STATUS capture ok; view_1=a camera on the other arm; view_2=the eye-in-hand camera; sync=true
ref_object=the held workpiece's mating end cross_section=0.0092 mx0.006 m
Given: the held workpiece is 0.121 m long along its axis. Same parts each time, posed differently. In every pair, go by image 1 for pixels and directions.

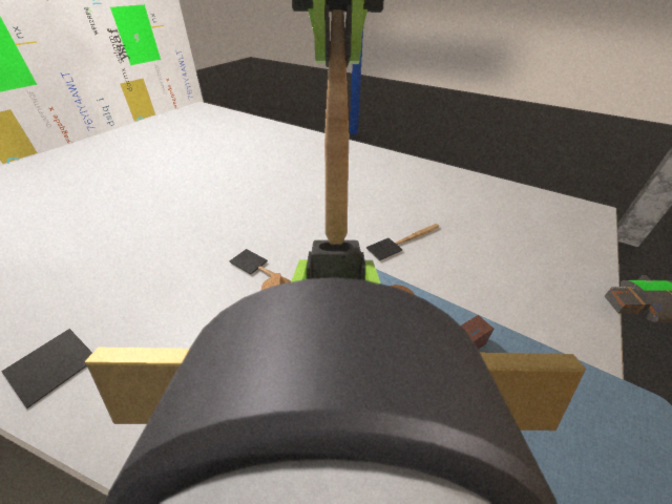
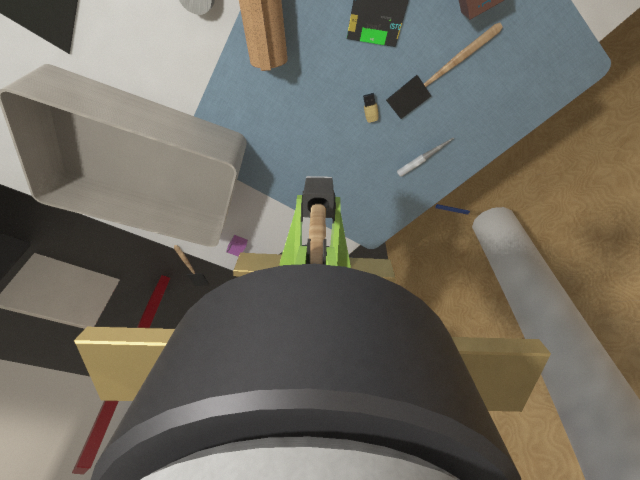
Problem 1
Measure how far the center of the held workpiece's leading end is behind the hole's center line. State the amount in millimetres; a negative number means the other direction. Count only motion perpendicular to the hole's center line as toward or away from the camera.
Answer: 0.0
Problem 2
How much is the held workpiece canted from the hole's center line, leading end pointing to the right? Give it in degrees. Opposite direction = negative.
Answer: 0
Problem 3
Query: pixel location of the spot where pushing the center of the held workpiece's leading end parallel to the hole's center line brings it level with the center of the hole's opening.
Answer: [336, 246]
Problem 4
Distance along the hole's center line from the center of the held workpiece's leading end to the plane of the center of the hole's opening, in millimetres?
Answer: 1.6 mm

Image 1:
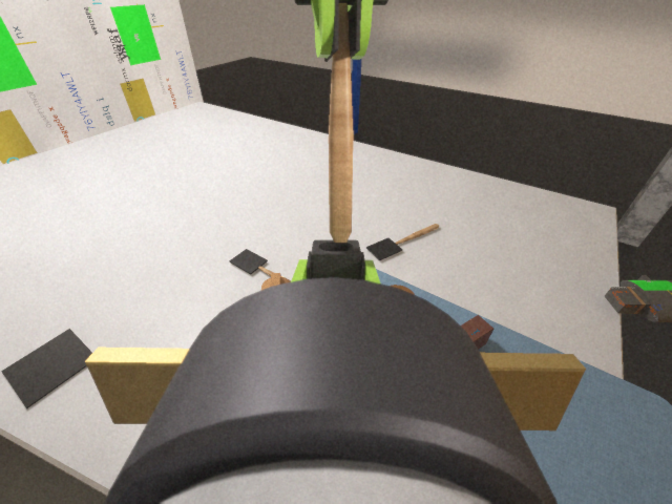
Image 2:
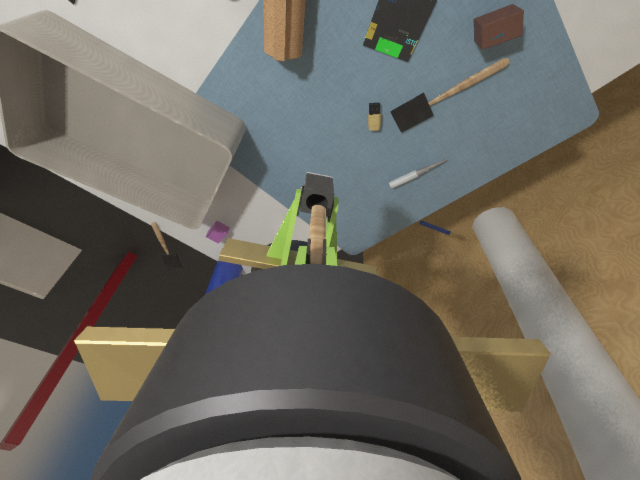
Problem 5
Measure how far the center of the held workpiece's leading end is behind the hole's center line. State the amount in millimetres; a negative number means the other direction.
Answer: -1.9
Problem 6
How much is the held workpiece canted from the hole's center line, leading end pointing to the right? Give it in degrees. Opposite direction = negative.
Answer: 0
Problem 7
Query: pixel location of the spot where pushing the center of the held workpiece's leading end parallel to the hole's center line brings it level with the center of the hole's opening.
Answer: [340, 248]
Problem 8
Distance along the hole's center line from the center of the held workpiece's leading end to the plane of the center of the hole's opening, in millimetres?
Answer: 3.0 mm

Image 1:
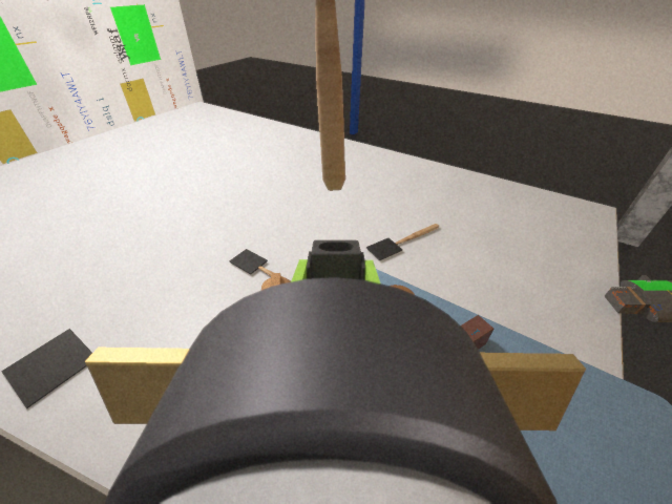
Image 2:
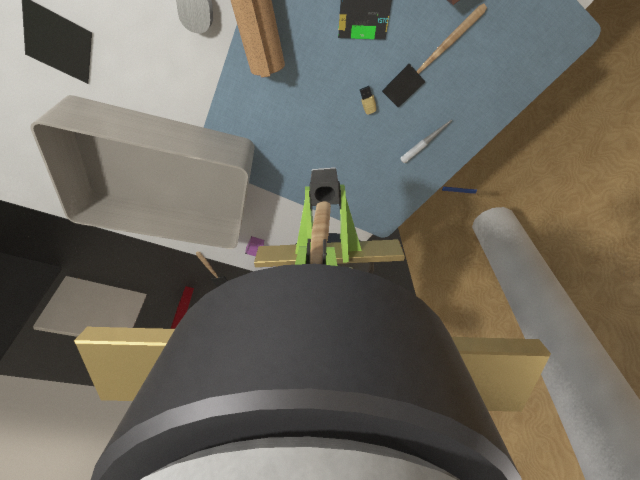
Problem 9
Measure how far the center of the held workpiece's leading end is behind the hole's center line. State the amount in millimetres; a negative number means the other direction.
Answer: 1.5
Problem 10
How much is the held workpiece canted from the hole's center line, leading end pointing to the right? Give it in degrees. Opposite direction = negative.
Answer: 3
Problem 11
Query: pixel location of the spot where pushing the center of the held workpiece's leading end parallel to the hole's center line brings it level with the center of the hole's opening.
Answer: [334, 245]
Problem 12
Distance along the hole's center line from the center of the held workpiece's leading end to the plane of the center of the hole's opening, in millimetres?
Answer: 23.6 mm

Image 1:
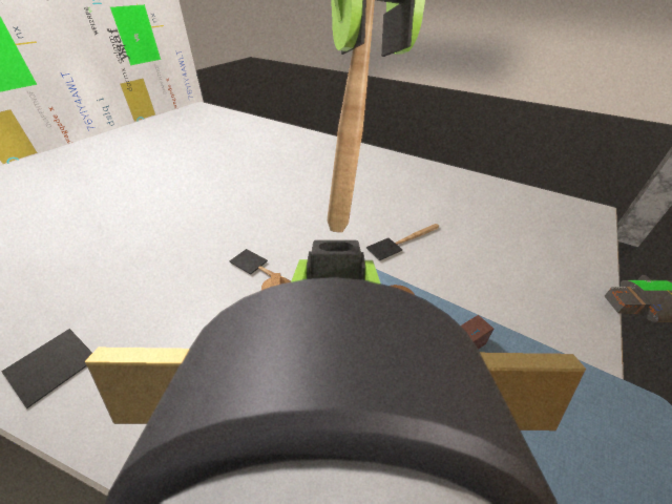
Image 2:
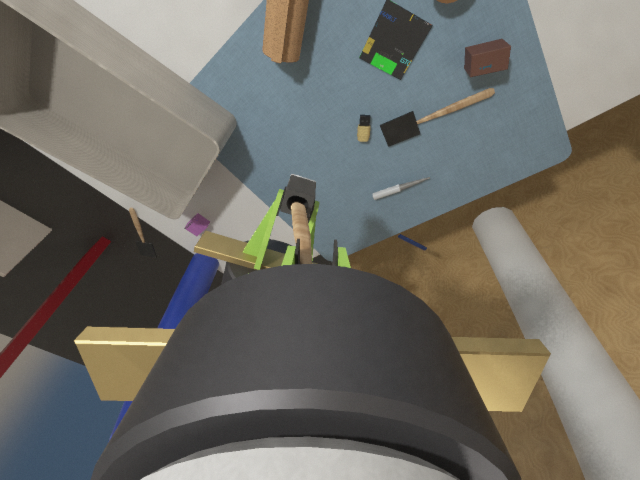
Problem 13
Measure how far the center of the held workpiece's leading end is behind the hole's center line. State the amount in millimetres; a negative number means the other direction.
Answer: 1.8
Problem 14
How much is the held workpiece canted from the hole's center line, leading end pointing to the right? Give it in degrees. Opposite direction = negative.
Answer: -7
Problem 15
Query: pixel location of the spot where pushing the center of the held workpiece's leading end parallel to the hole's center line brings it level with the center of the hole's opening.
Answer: [336, 244]
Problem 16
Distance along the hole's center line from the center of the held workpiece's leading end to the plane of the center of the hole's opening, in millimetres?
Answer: 6.2 mm

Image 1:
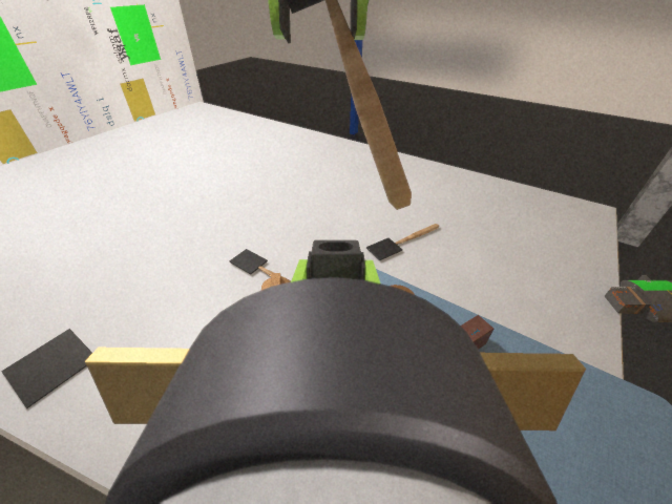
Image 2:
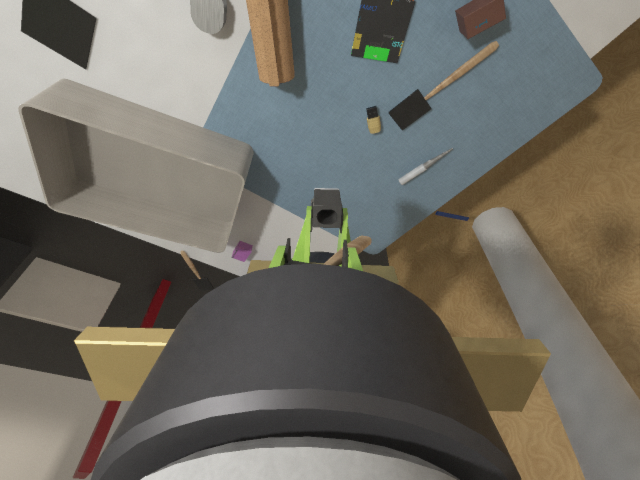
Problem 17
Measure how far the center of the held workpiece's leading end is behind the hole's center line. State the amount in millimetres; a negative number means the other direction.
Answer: -4.5
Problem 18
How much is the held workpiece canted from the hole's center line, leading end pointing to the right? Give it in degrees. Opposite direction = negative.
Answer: 22
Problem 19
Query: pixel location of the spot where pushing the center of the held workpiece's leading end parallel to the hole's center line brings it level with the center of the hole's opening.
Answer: [399, 253]
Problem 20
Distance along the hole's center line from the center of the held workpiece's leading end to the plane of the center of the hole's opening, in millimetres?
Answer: 18.5 mm
